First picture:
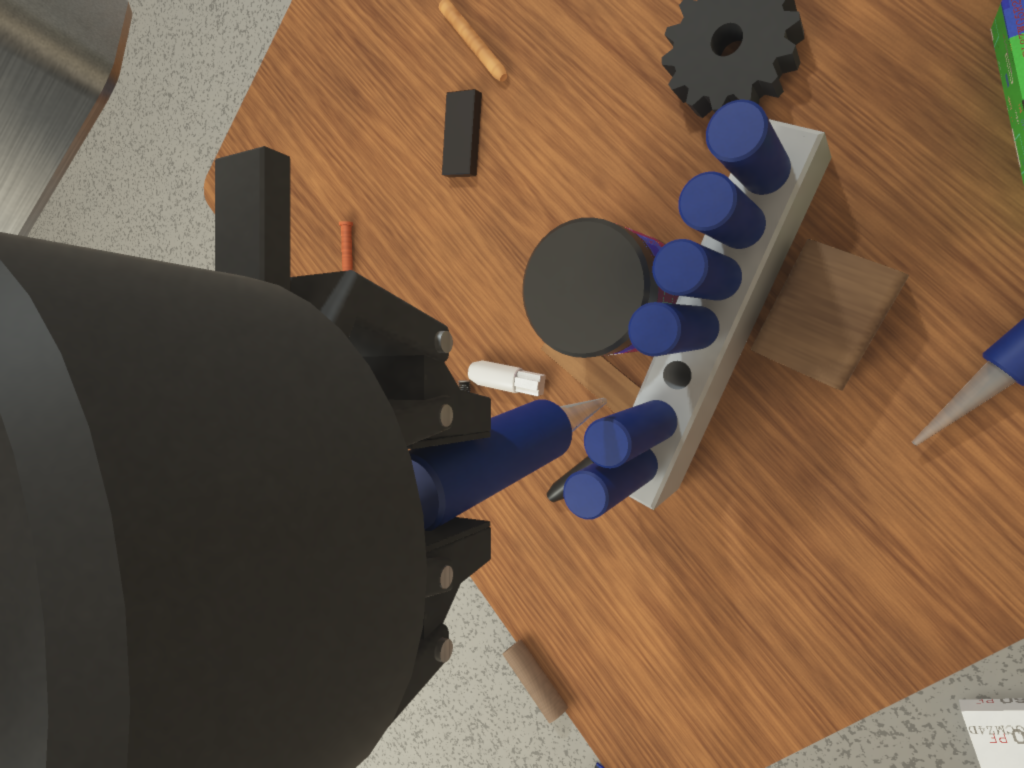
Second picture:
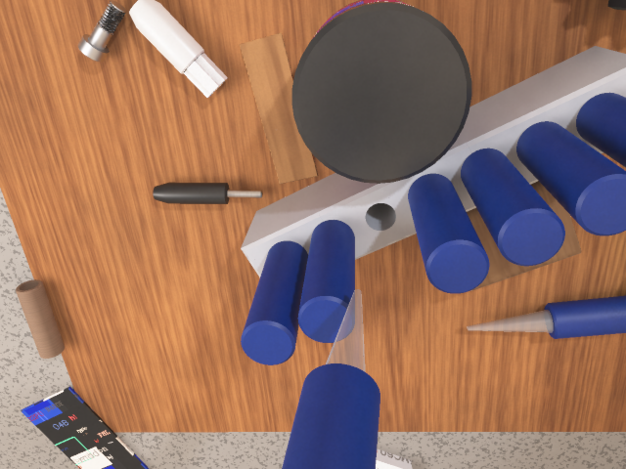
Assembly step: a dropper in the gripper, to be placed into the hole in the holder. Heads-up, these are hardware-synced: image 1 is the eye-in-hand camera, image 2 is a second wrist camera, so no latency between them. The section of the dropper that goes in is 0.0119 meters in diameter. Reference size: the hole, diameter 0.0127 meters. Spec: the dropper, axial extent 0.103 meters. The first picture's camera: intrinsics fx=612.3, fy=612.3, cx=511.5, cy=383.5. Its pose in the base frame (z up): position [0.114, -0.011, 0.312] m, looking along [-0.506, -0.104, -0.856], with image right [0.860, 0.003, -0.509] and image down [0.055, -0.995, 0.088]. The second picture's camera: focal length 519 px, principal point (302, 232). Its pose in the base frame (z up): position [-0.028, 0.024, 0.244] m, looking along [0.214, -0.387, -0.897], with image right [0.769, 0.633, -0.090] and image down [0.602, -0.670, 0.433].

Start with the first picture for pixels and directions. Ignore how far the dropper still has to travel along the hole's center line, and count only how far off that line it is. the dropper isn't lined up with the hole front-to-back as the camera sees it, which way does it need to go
forward, toward the camera
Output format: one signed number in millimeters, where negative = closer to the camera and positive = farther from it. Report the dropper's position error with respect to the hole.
10.0
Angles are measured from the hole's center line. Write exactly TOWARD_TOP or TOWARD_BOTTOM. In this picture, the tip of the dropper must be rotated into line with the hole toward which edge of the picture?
TOWARD_BOTTOM
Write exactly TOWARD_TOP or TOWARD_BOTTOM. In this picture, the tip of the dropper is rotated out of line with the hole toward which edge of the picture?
TOWARD_TOP
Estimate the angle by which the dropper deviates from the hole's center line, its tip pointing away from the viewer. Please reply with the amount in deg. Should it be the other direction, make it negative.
-4
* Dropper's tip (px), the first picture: (604, 400)
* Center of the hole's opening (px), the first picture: (677, 375)
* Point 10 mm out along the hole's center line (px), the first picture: (670, 376)
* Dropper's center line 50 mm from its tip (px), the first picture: (532, 435)
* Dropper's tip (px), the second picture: (357, 292)
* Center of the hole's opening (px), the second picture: (380, 217)
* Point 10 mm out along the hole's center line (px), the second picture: (381, 227)
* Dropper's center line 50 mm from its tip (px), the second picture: (337, 417)
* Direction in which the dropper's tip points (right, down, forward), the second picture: [0.18, -0.47, 0.86]
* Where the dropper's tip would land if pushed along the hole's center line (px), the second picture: (356, 212)
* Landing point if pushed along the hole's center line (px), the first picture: (657, 385)
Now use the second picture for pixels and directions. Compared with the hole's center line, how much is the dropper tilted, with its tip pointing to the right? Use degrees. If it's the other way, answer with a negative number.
6
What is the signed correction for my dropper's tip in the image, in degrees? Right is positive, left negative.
-6°
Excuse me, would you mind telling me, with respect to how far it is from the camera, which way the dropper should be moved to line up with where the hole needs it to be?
Farther from the camera
